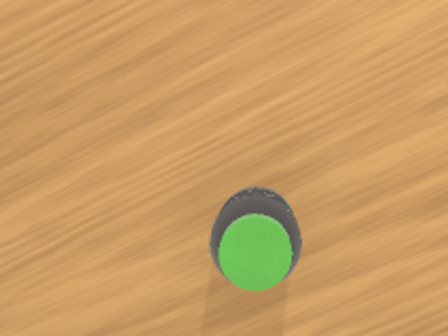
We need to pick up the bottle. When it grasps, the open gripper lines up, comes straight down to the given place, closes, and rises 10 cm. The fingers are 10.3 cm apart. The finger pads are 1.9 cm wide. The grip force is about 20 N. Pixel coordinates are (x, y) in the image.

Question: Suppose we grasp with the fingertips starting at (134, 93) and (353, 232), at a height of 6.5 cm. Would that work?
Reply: No
